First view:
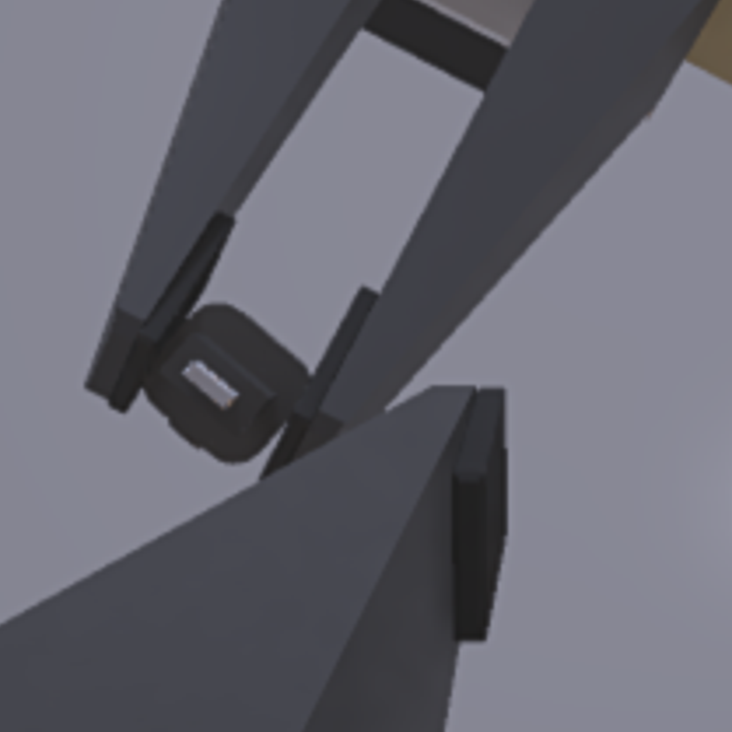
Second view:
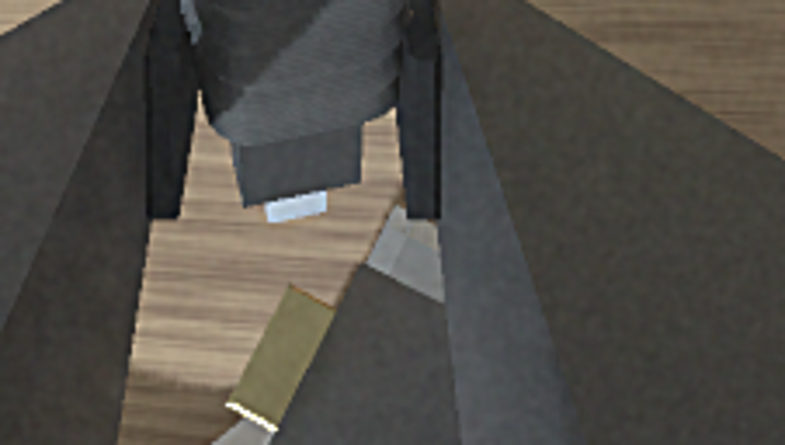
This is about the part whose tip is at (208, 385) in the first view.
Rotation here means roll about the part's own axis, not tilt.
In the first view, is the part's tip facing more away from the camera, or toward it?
toward
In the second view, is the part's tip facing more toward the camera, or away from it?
away
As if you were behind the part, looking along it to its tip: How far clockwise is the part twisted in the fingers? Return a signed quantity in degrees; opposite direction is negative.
-13
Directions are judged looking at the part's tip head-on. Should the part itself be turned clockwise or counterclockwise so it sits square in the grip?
counterclockwise
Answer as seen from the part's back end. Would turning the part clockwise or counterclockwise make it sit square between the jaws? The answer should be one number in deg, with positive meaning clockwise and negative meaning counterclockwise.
13
